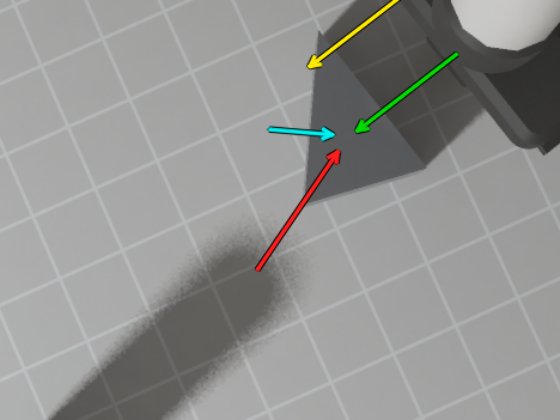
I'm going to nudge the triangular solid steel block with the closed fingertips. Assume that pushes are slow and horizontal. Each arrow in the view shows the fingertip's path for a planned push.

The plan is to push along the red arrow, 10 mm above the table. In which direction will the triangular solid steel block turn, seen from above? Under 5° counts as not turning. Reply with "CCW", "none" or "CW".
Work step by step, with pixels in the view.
The push goes from [257, 269] to [337, 152].
In the view, it goes mostly up.
The center of mass is at [347, 137].
The push's line passes through the center of mass.
Pushing up, through the center of mass, slides it with almost no turn.
Answer: none
